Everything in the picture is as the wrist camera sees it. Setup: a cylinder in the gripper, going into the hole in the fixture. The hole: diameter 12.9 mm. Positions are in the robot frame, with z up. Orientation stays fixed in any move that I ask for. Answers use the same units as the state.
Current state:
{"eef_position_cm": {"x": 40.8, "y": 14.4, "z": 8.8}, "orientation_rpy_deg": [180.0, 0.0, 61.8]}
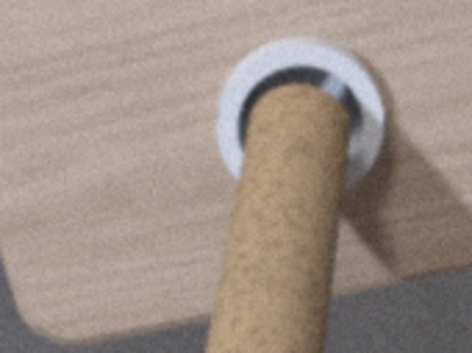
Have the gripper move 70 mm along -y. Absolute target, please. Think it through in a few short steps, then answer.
Now at {"x": 40.8, "y": 14.4, "z": 8.8}
Move by {"x": 0.0, "y": -7.0, "z": 0.0}
x: 40.8 + 0.0 = 40.8
y: 14.4 - 7.0 = 7.4
z: 8.8 + 0.0 = 8.8
Answer: {"x": 40.8, "y": 7.4, "z": 8.8}
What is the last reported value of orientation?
[180.0, 0.0, 61.8]
